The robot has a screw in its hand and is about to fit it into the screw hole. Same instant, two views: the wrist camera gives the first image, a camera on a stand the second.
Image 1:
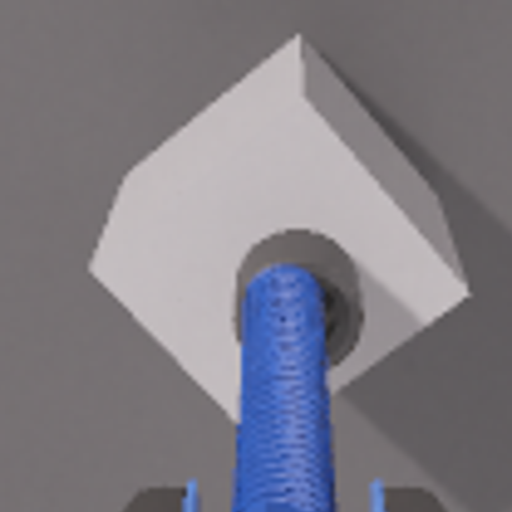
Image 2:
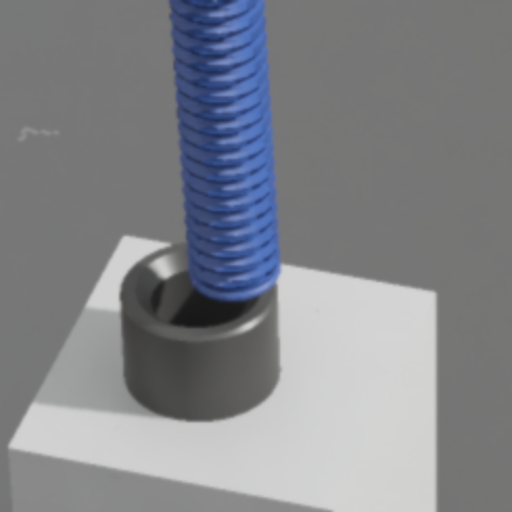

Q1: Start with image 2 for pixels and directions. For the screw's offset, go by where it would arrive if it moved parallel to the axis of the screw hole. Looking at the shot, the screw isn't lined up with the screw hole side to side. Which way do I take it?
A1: Left
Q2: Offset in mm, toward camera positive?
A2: 3.2 mm
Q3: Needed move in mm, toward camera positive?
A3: -3.2 mm
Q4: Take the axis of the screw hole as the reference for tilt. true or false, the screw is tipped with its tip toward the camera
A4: true
